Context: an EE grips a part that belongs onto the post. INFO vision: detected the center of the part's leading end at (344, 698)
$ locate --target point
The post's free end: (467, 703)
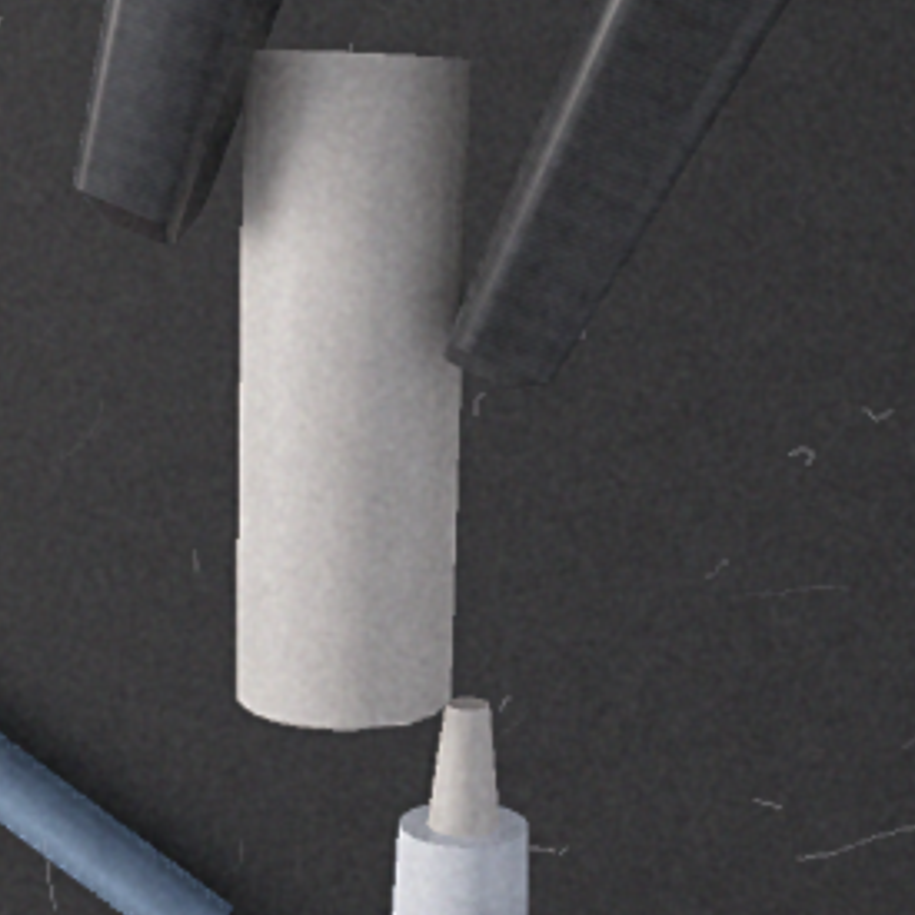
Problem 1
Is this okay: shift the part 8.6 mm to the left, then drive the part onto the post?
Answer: No. That move goes the wrong way. Move the part 8.6 mm to the right. Then push it straight on.

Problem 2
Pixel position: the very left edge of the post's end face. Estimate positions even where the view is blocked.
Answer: (446, 703)

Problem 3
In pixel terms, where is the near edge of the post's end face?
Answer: (468, 710)

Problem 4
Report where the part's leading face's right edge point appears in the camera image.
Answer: (450, 700)

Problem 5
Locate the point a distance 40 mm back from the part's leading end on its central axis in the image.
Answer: (356, 115)

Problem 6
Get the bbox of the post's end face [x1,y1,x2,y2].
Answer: [446, 697, 489, 710]

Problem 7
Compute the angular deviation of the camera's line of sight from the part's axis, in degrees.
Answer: 73°

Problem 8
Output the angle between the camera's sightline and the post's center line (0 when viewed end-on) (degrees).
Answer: 73°

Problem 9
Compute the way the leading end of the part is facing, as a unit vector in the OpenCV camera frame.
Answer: [-0.04, 0.98, 0.19]

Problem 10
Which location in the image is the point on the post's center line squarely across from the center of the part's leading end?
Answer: (467, 701)

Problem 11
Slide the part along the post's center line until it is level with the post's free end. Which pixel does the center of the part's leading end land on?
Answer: (344, 700)
